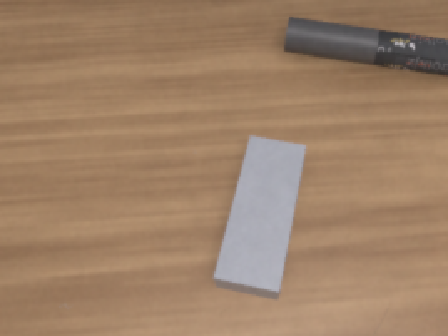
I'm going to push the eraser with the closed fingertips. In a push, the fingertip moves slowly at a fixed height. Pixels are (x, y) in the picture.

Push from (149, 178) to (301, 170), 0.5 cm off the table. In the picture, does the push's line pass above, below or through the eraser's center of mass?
Above it

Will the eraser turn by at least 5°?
Yes.
